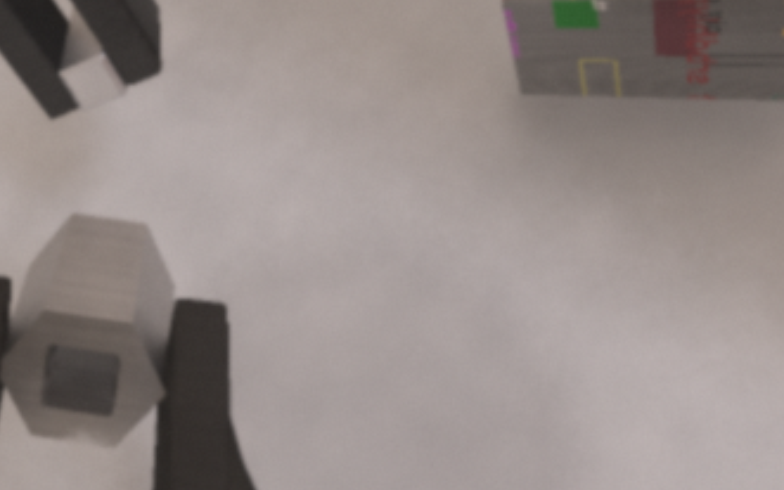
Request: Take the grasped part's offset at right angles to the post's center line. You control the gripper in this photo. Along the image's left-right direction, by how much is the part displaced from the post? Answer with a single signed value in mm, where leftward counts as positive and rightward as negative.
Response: -6 mm

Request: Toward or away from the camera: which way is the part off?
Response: Away from the camera

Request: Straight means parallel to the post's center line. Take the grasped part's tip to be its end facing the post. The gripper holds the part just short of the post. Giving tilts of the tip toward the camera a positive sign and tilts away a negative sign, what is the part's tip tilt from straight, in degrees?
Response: -14°

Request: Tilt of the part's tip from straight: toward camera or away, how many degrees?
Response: Away, 14°

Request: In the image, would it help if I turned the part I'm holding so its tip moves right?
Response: No

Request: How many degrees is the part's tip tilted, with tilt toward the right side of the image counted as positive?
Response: 3°

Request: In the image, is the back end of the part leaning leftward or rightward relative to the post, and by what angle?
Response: Leftward, 3°

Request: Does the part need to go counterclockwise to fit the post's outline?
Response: Yes

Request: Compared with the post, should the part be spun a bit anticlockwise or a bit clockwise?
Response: anticlockwise
